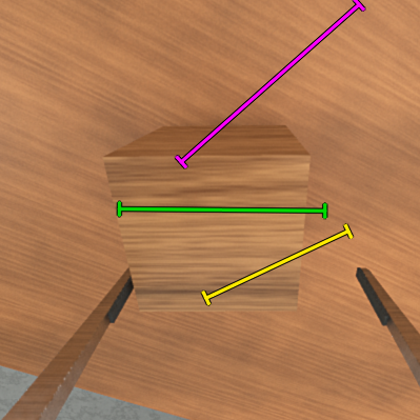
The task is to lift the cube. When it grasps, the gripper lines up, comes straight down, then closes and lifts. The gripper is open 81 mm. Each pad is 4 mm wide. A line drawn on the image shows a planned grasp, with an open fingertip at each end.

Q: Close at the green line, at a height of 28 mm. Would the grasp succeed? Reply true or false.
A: true
